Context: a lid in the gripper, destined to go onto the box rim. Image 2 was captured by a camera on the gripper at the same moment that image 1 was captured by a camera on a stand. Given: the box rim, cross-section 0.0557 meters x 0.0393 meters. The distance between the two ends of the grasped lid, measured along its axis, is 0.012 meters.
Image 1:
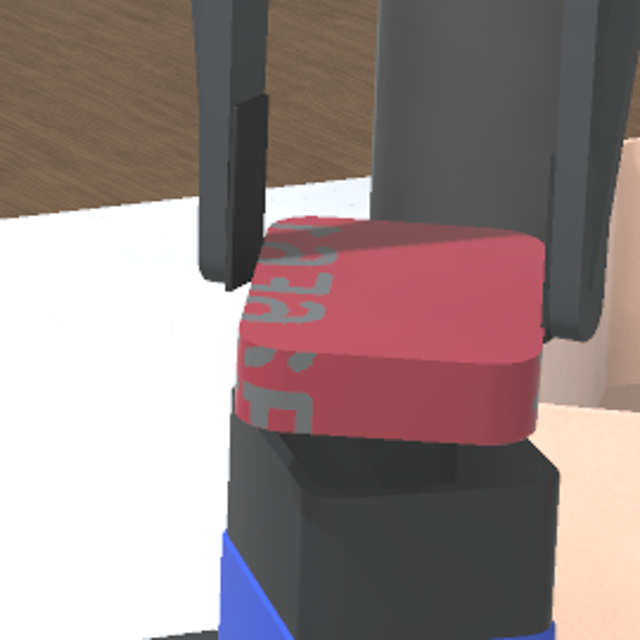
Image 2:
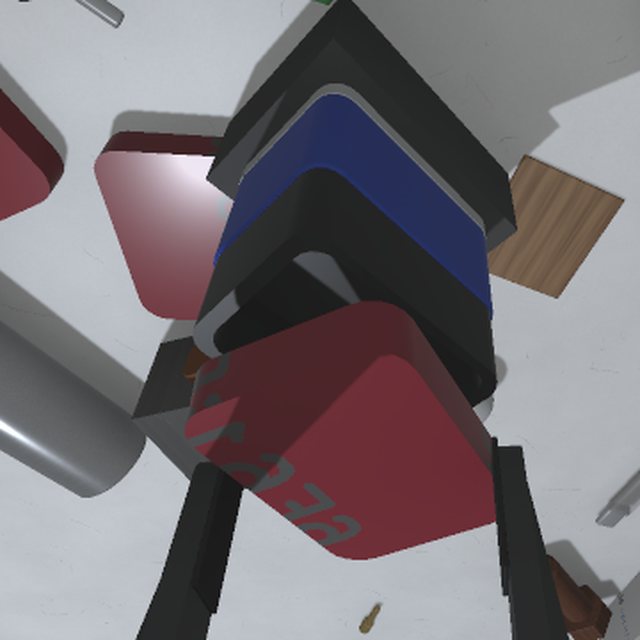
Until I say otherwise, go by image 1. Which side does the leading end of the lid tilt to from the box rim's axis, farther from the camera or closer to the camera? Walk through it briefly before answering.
Leading end at x=394, y=363
10 mm back along its center line: x=398, y=300
If it were straight, that would be at x=397, y=299
The difference has a component of 1.2 px closer to the camera
At about 1.9 px/mm, that's 1.2 / 1.9 = 0.6 mm
Its back end leans asin(0.6 / 10) = 3° that way, so its leading end points farther from the camera
Answer: Farther
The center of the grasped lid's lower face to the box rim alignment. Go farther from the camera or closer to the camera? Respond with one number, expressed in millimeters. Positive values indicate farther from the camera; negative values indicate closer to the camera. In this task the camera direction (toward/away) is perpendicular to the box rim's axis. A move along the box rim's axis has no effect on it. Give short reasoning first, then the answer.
Image 1: leading end at x=394, y=363, box rim at x=391, y=430
Image 2: leading end at x=366, y=426, box rim at x=353, y=363
Let g be the gap along the axis, d the offset away from image 1's camera, and s the offset to the right in image 1
s ≈ 0.0 mm
In image 1 it looks 10.0 mm out along the axis: 0.95 g + 0.32 d = 10.0
In image 2 it looks 12.5 mm out along the axis: 0.69 g - 0.59 d - 0.43 s = 12.5
Solving: g = 12.7 mm, d = -6.4 mm
Answer: 6.4
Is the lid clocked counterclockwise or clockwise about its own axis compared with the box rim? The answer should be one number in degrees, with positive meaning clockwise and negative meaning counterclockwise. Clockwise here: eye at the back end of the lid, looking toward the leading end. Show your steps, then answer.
Across its leading end, its midline runs from x=249, y=353 to x=538, y=373
Matched to the box rim, that would run from x=252, y=371 to x=531, y=356
So it's rolled about 19° clockwise
Answer: 19
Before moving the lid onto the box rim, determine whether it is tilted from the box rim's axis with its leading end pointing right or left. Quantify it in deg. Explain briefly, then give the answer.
Leading end at x=394, y=363
10 mm back along its center line: x=398, y=300
If it were straight, that would be at x=397, y=299
The difference has a component of 1.2 px right
At about 6.72 px/mm, that's 1.2 / 6.72 = 0.2 mm
Its back end leans asin(0.2 / 10) = 1° that way, so its leading end points left
Answer: Left, 1 degree
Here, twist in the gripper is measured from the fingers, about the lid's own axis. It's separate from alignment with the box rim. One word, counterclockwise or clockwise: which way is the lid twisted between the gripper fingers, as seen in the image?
counterclockwise
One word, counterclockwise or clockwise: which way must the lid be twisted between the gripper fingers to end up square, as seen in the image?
clockwise
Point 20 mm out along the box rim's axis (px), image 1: x=396, y=305
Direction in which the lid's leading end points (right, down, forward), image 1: [-0.09, 0.96, 0.26]
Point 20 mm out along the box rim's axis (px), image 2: x=346, y=434
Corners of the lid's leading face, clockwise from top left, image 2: x=176, y=371, x=392, y=286, x=513, y=469, x=349, y=520
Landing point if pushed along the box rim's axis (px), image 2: x=369, y=383
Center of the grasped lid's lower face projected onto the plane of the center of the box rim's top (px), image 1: x=390, y=444
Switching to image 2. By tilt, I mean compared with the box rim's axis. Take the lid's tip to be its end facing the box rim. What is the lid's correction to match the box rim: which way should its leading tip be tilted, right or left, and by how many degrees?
Right, 3 degrees
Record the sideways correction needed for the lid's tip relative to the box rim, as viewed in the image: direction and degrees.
Right, 3°
